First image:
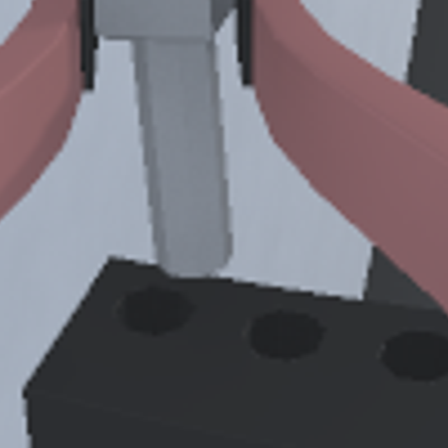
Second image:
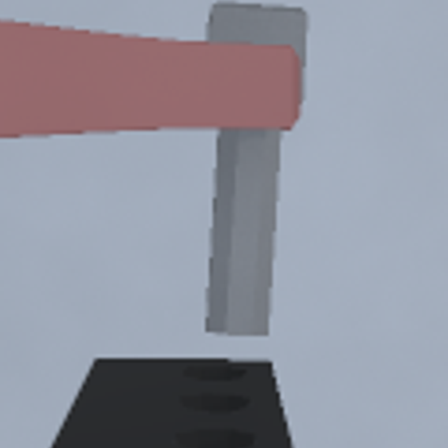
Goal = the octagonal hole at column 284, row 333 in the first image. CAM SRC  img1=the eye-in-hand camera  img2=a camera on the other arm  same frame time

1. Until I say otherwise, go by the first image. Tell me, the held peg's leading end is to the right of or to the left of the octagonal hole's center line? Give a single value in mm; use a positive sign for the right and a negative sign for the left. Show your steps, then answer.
Tip at [194, 257], octagonal hole at [284, 333]
Gap along the axis ≈ 8.0 mm
Pushed straight in, it lands at [194, 301]
Its miss has a component of 90.1 px to the left
Scale that way ≈ 7.25 px/mm
Offset = 90.1 / 7.25 = 12.4 mm
So: -12.4
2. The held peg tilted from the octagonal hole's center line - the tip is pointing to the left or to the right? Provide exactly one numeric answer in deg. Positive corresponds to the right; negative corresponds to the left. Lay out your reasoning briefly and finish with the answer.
Tip at [194, 257]
30 mm back along its center line: [175, 63]
If it were straight, that would be at [192, 70]
The difference has a component of 17.8 px to the left
At about 7.85 px/mm, that's 17.8 / 7.85 = 2.3 mm
Its tail end leans asin(2.3 / 30) = 4° that way, so its tip points to the right
So: 4
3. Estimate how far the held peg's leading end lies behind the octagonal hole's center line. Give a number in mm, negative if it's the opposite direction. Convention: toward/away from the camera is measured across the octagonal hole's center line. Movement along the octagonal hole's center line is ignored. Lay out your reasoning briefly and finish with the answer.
The first image: tip at [194, 257], octagonal hole at [284, 333]
The second image: tip at [236, 332], octagonal hole at [214, 401]
Let g be the gap along the axis, d the offset away from the first image's camera, and s the offset to the right in the first image
s ≈ -12.4 mm
In the first image it looks 10.2 mm out along the axis: 0.76 g + 0.65 d + 0.03 s = 10.2
In the second image it looks 3.4 mm across the axis (right is positive): 0.96 d + 0.27 s = 3.4
Solving: g = 7.9 mm, d = 7.0 mm
So: 7.0
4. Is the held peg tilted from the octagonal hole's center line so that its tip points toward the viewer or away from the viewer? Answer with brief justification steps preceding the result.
Tip at [194, 257]
30 mm back along its center line: [175, 63]
If it were straight, that would be at [192, 70]
The difference has a component of 8.1 px away from the viewer
At about 3.7 px/mm, that's 8.1 / 3.7 = 2.2 mm
Its tail end leans asin(2.2 / 30) = 4° that way, so its tip points toward the viewer
So: Toward
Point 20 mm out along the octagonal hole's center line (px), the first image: [289, 217]
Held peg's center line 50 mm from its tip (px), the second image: [255, 25]
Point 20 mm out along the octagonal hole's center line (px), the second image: [216, 270]
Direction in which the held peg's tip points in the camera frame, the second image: [-0.06, 0.99, 0.09]
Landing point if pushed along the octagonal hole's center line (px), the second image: [235, 379]
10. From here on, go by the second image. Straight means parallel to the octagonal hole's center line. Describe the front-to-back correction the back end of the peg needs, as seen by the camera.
Leaning toward the camera
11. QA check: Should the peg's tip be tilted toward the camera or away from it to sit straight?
The tip should be tilted 5° away from the camera.
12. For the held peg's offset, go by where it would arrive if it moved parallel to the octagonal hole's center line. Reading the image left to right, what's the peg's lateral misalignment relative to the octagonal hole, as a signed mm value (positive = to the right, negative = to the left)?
+3.2 mm
